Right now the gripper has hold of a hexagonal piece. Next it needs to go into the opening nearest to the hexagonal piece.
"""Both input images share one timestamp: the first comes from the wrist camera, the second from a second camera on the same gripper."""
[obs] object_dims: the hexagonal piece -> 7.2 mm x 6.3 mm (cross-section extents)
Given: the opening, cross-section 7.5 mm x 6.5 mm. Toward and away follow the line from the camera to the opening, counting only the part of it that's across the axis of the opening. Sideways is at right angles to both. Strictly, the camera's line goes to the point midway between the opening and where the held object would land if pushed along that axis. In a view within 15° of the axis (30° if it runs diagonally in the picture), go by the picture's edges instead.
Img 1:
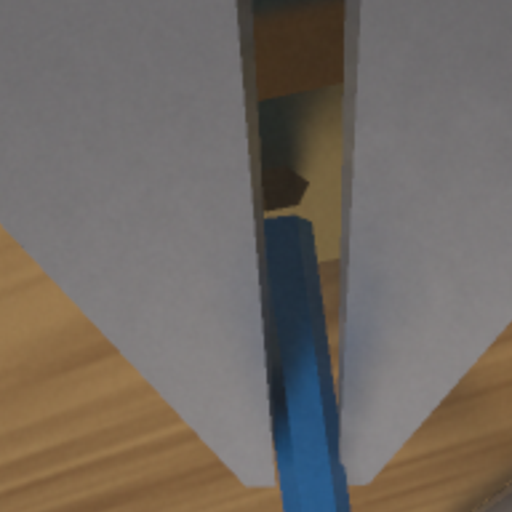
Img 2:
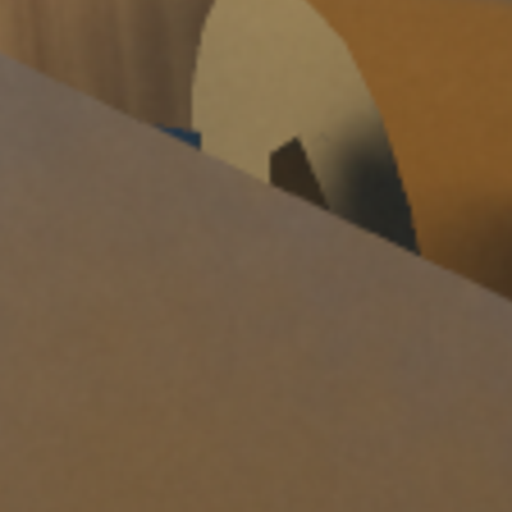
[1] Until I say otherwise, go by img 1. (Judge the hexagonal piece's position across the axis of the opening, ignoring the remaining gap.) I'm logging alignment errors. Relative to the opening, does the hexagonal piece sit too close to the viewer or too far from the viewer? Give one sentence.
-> It sits too far from the viewer.

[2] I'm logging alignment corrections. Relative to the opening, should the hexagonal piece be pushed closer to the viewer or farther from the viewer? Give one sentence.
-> It should be pushed closer to the viewer.

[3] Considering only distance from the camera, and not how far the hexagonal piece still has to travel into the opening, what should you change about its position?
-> Move it closer to the camera

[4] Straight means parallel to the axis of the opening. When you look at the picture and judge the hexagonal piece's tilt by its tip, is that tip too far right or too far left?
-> The tip is too far left.

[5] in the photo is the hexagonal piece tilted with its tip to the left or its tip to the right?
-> left

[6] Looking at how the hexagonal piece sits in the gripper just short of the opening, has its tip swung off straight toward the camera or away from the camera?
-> Its tip has swung 20° toward the camera.

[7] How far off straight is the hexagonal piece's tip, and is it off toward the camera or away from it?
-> 20°, toward the camera
